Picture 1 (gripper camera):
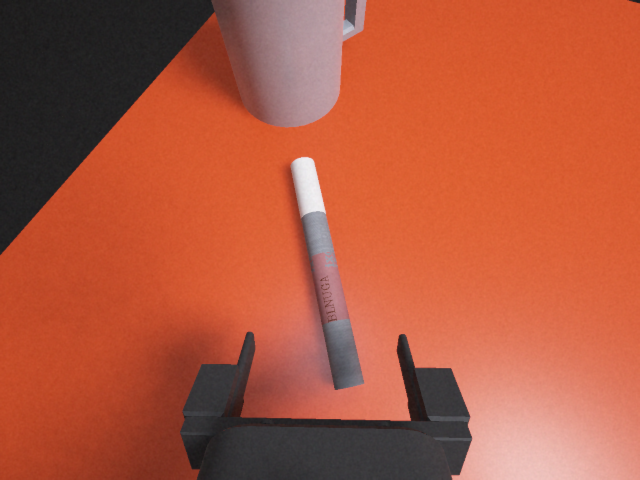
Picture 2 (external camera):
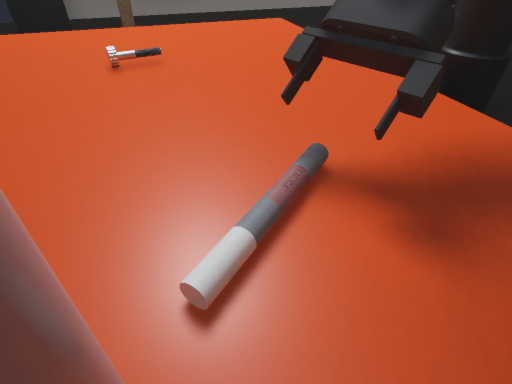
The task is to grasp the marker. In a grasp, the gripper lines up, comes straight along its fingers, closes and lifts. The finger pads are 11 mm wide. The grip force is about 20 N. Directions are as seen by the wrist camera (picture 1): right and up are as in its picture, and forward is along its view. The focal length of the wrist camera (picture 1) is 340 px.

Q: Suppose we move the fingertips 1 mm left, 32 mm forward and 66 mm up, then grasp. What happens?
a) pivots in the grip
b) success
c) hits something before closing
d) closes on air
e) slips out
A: d

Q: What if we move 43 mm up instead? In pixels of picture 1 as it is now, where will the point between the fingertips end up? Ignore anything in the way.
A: (325, 241)

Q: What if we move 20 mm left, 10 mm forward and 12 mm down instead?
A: (283, 360)

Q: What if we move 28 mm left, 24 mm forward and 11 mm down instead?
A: (270, 347)

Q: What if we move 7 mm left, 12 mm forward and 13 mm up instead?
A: (310, 305)

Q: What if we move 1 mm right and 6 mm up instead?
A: (327, 327)

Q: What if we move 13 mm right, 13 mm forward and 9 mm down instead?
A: (353, 351)
